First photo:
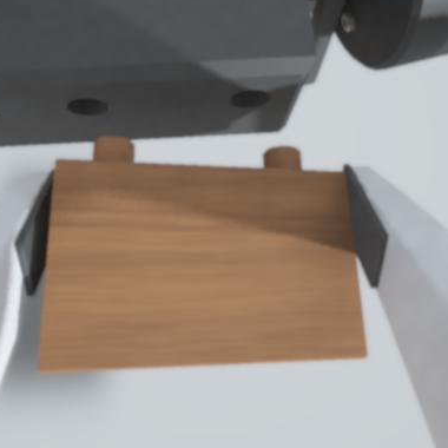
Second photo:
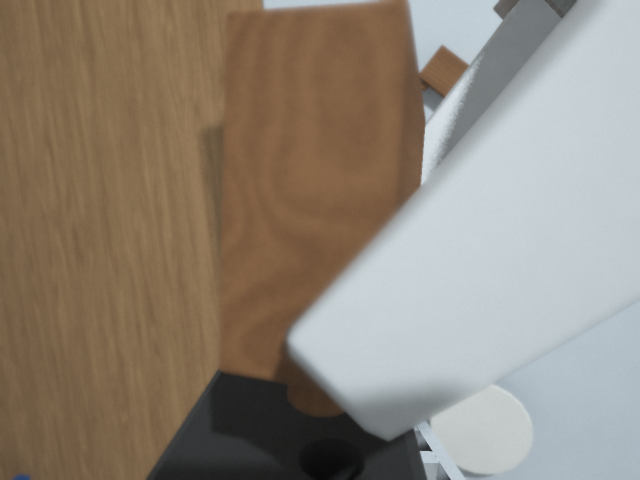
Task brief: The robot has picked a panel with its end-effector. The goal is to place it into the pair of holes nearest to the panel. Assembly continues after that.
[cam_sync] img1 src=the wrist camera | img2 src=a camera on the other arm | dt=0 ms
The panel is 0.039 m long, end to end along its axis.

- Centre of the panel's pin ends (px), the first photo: (201, 146)
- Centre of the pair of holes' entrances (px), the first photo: (169, 103)
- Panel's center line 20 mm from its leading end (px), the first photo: (202, 250)
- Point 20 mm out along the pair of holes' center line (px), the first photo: (173, 198)
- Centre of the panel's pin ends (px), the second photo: (349, 350)
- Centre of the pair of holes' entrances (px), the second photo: (335, 394)
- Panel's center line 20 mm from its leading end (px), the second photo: (357, 217)
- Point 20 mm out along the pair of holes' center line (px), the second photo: (340, 278)
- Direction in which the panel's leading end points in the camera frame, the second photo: [-0.05, 0.99, 0.12]
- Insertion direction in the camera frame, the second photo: [-0.03, 0.99, 0.15]
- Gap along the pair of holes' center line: 0.0104 m
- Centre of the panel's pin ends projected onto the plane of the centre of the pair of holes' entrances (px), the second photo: (346, 414)
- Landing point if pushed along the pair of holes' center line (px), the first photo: (198, 97)

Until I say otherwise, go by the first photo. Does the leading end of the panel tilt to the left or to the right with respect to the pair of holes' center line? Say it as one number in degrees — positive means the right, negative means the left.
2

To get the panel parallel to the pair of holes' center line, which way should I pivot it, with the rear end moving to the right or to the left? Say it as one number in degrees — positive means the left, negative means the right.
-2

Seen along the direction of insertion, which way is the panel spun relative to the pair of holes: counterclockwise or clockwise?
It's spun clockwise.

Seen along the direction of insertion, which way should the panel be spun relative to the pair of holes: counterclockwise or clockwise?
It should be spun counterclockwise.

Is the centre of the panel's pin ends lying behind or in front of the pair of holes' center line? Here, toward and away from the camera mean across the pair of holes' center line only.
In front

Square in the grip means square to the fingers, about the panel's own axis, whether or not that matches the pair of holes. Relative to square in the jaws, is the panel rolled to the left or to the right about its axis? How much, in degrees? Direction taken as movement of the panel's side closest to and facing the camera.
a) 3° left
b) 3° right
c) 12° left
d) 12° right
d

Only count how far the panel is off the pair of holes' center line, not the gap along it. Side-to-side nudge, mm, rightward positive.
-5.8 mm

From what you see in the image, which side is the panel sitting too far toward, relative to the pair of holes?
The right

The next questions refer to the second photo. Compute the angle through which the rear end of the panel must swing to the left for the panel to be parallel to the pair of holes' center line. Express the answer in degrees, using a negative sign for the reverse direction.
1
